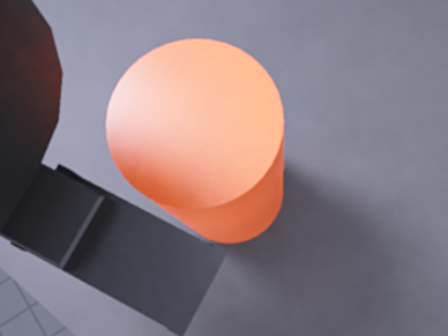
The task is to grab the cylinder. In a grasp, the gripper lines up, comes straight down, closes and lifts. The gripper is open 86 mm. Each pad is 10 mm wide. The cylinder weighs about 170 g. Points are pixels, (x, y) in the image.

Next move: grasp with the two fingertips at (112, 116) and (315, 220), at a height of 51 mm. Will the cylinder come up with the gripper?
Yes
